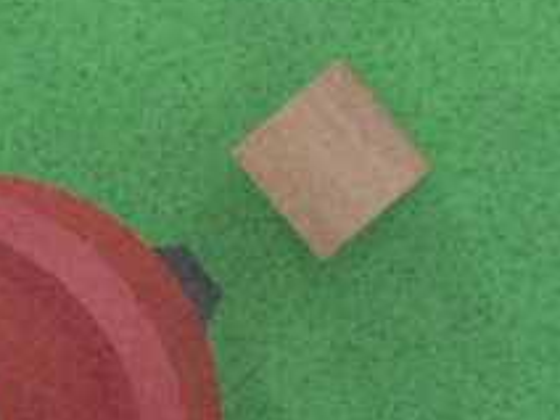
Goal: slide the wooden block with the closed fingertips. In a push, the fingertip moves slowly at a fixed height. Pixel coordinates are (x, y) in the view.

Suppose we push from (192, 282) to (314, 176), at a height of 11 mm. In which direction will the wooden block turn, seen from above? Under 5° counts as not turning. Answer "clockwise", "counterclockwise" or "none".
none
